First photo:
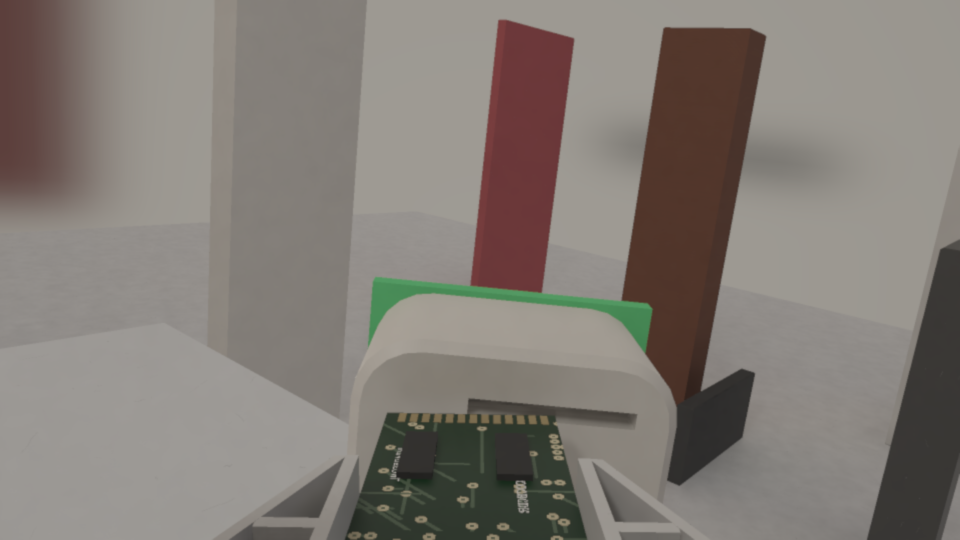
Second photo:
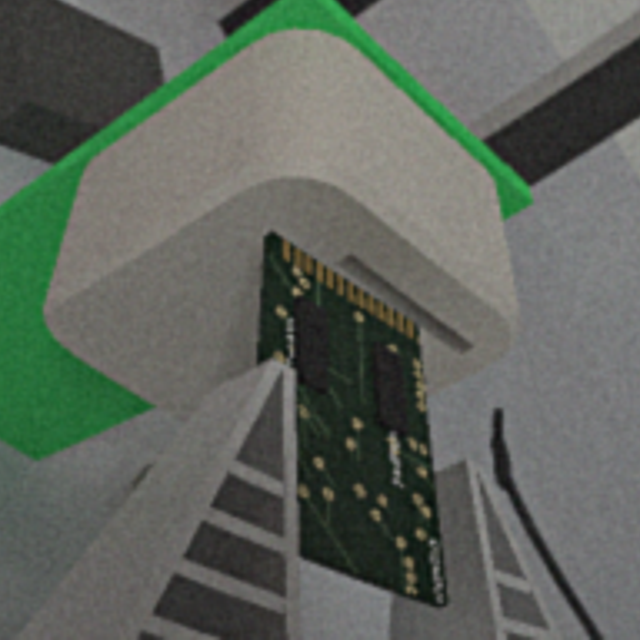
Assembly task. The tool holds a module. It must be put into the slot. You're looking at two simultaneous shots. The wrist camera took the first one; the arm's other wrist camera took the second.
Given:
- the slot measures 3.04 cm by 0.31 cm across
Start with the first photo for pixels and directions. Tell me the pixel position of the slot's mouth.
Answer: [552, 414]
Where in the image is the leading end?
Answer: [471, 417]
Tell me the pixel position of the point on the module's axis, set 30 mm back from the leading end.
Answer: [467, 508]
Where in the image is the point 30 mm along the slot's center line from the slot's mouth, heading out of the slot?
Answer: [576, 506]
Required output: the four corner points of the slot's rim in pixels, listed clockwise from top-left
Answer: [468, 398], [637, 414], [634, 430], [466, 414]
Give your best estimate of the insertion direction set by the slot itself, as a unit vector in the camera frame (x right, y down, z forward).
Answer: [-0.01, -0.22, 0.98]
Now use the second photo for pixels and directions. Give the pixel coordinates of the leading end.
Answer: [344, 282]
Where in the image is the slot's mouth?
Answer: [408, 307]
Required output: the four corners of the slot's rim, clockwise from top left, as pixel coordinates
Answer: [334, 263], [351, 253], [475, 346], [460, 354]
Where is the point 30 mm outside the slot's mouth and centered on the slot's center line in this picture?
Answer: [421, 472]
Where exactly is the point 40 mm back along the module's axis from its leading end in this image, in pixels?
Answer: [352, 523]
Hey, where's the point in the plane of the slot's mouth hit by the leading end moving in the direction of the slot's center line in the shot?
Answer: [344, 261]
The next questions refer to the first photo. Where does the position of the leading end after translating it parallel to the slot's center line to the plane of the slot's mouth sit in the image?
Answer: [471, 408]
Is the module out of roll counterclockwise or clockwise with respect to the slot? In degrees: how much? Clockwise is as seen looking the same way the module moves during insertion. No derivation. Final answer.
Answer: counterclockwise, 5°
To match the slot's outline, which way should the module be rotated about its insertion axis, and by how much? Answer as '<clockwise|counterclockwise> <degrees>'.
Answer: clockwise 5
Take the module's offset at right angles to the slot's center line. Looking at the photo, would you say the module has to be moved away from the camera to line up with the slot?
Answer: Yes
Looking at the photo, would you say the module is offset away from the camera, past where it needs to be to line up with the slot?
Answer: No
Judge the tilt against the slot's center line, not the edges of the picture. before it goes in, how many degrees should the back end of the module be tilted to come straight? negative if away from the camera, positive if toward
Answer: -2°
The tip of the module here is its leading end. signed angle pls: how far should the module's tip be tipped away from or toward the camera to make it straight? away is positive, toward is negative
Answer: -2°
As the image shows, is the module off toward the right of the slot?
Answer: No
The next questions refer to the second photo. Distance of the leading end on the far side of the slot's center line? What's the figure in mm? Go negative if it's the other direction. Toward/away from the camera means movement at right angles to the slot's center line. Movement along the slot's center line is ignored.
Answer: -11
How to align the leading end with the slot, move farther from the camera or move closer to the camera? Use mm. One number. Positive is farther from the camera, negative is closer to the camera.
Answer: 11
